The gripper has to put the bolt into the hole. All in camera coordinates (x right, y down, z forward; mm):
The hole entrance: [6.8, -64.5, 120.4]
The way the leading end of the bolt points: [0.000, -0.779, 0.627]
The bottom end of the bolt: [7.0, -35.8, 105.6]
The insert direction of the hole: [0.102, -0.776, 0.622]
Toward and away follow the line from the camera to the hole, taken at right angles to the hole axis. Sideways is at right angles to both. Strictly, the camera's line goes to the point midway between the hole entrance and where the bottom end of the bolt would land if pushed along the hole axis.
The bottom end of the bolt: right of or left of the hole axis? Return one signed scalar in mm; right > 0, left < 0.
4
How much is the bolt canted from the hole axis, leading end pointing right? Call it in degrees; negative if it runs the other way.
-5.8
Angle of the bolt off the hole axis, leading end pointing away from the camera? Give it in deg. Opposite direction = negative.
0.5
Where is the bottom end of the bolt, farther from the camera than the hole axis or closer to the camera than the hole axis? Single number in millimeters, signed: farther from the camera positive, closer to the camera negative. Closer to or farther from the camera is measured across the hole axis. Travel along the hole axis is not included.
6
